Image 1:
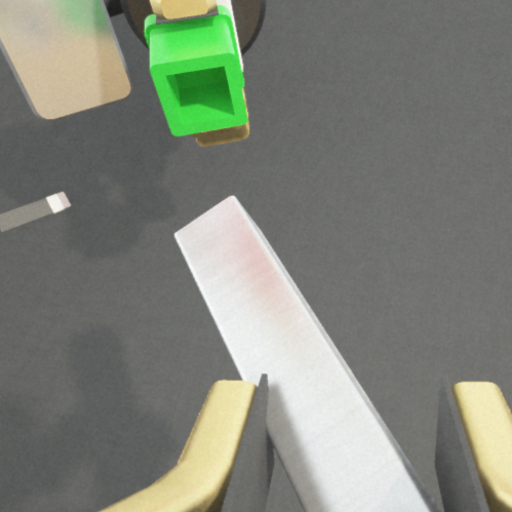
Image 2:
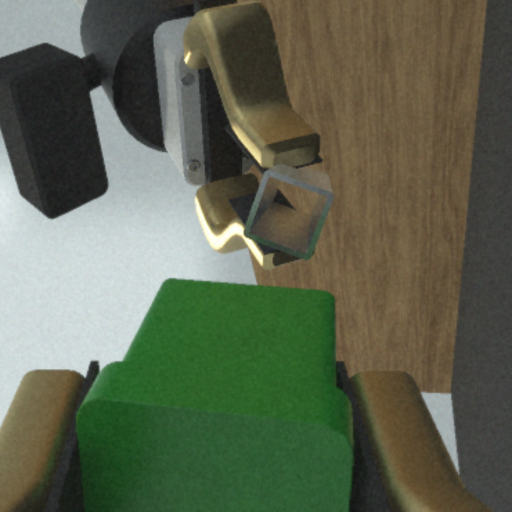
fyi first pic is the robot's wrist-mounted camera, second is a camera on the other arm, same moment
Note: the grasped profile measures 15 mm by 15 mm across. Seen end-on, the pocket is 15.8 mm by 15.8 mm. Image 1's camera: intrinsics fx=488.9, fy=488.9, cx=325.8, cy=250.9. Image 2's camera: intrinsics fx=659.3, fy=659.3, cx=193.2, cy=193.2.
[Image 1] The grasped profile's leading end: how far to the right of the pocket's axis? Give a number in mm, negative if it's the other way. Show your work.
Leading end at (220, 234), pocket at (202, 96)
Gap along the axis ≈ 52.0 mm
Pushed straight in, it lands at (203, 103)
Its miss has a component of 0.2 px to the right
Scale that way ≈ 3.61 px/mm
Offset = 0.2 / 3.61 = 0.1 mm
=> 0.1

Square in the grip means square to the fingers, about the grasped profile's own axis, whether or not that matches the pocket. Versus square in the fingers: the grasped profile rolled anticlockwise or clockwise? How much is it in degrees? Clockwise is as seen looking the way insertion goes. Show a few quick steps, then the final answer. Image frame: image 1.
Across its leading end, its midline runs from (191, 253) to (248, 214)
Square in the fingers, that would run from (187, 247) to (251, 221)
So it's rolled about 17° anticlockwise
=> 17° anticlockwise

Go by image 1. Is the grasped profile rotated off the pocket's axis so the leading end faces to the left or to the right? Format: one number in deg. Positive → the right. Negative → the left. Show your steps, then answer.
Leading end at (220, 234)
50 mm back along its center line: (332, 433)
If it were straight, that would be at (250, 467)
The difference has a component of 85.8 px to the right
At about 6.48 px/mm, that's 85.8 / 6.48 = 13.2 mm
Its tail end leans asin(13.2 / 50) = 15° that way, so its leading end points to the left
=> -15

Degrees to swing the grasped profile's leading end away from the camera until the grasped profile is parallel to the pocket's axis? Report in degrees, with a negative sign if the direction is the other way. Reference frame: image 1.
-2

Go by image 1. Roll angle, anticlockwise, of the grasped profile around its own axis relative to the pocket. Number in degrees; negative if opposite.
17

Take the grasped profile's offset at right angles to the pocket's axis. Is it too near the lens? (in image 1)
No

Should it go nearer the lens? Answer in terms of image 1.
Yes

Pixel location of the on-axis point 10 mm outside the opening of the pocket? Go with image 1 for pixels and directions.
(204, 116)

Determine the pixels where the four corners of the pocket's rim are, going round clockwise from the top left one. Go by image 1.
(165, 75), (224, 65), (235, 115), (181, 125)

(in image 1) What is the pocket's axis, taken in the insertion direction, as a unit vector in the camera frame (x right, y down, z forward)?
[-0.23, -0.74, 0.64]

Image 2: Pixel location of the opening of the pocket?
(245, 359)

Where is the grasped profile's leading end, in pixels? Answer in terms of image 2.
(287, 215)

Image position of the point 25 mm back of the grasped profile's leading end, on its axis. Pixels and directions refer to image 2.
(292, 203)

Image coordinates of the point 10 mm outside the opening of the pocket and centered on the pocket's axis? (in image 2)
(253, 320)

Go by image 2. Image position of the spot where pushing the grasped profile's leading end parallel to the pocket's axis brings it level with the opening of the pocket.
(262, 359)
